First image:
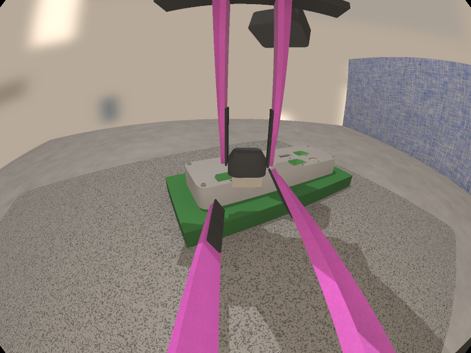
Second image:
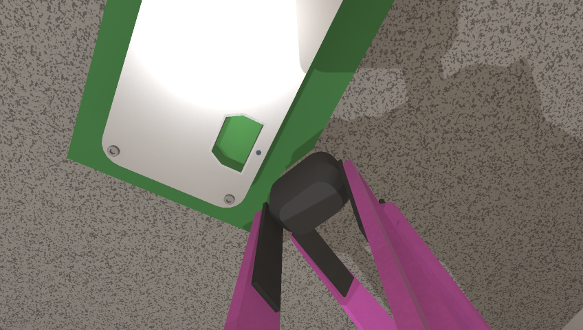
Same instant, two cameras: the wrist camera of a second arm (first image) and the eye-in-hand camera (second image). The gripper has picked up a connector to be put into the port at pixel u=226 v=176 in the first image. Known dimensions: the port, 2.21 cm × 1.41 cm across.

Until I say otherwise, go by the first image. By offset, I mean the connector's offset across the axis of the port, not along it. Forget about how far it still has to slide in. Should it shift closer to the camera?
No
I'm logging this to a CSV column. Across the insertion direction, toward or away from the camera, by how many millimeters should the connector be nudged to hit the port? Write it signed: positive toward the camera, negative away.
-25
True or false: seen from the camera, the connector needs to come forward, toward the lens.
False
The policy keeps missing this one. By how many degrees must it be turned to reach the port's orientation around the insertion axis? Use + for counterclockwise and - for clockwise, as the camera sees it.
24°
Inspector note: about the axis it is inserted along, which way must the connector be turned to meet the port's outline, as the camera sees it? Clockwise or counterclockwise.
counterclockwise
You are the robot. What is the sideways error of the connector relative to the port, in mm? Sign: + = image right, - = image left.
+16 mm
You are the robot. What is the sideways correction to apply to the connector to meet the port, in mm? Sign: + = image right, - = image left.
-16 mm
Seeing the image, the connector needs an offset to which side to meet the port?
The left
